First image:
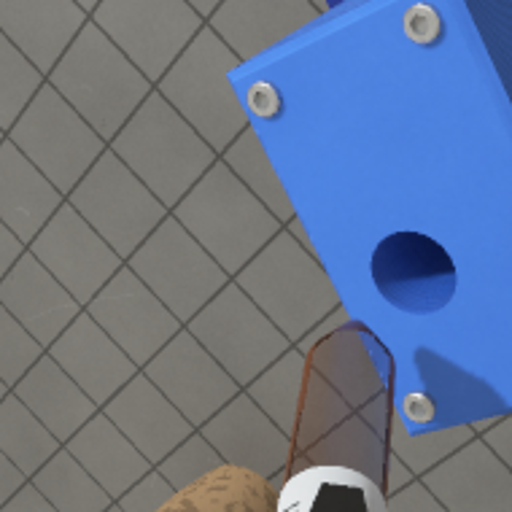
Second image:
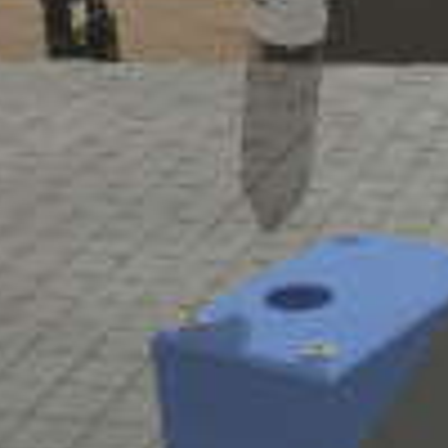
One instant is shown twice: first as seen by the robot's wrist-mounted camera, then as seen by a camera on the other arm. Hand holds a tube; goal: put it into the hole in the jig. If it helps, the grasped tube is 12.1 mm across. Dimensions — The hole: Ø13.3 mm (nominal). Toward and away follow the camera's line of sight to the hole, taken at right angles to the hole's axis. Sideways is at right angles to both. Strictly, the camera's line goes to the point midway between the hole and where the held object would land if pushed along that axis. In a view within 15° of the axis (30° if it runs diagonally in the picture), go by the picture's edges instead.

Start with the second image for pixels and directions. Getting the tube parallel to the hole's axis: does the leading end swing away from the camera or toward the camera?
toward
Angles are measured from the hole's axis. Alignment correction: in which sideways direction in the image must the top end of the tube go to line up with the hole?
Left
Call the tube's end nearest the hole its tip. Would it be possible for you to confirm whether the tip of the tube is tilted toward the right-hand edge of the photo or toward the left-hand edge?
It is tilted toward the left-hand edge.
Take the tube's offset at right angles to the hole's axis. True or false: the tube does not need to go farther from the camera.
True
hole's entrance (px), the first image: (413, 273)
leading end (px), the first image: (355, 328)
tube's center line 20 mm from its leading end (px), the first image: (345, 406)
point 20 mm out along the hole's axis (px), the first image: (356, 334)
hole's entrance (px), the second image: (298, 297)
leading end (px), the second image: (270, 228)
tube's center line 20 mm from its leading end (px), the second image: (278, 136)
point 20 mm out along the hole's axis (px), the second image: (291, 193)
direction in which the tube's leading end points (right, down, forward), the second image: [-0.11, 0.70, 0.71]
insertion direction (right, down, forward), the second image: [0.04, 0.89, 0.45]
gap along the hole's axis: 13.2 mm
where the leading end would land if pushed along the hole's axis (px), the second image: (275, 295)
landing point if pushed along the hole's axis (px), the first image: (392, 289)
